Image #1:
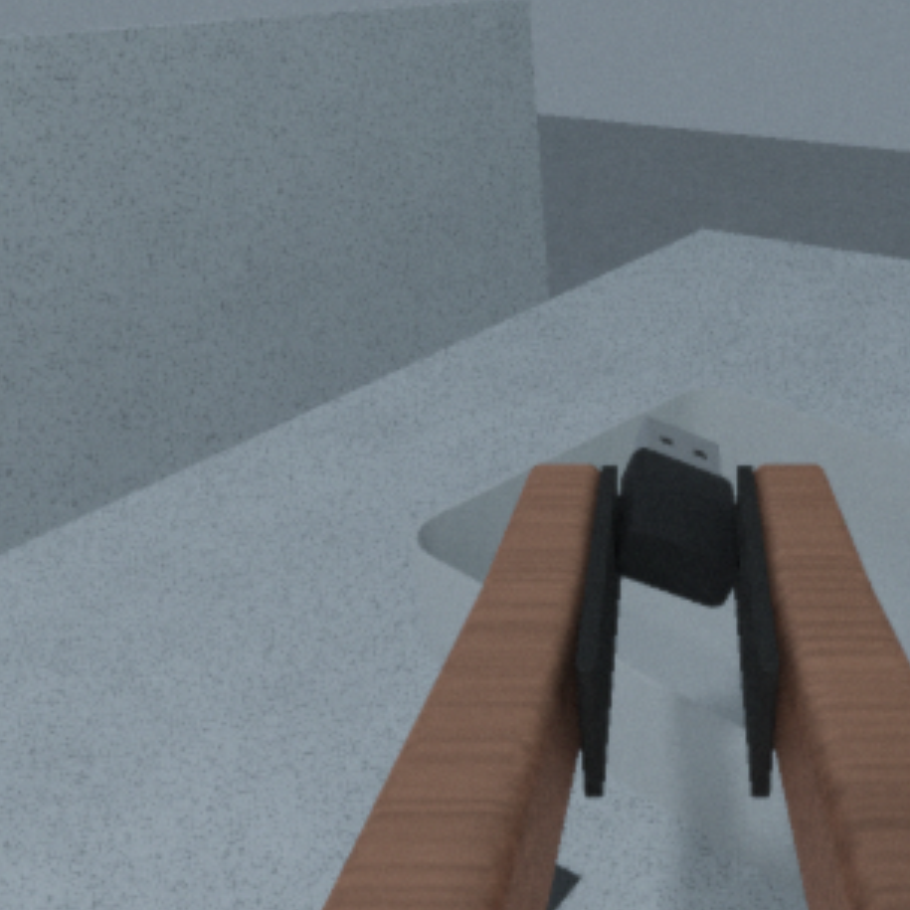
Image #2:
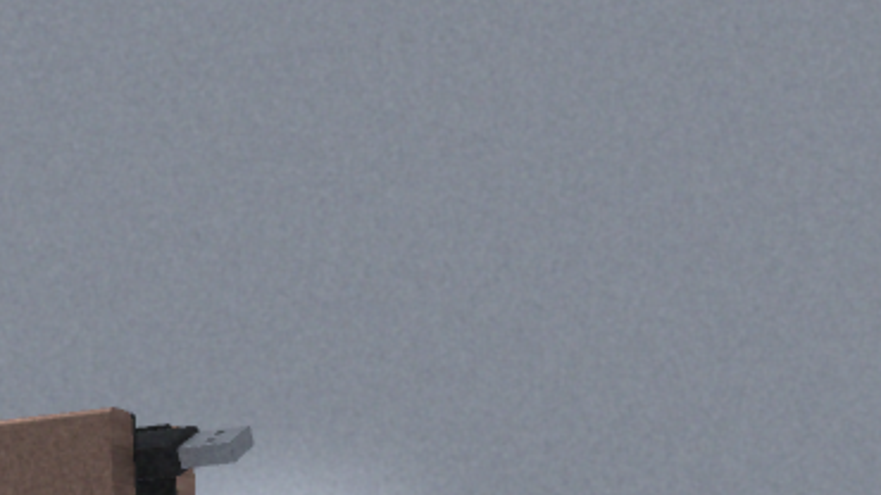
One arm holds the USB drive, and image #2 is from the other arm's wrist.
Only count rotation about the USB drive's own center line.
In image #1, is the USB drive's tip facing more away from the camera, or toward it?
away
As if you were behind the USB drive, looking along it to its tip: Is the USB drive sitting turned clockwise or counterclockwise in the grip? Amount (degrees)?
23.9 degrees clockwise
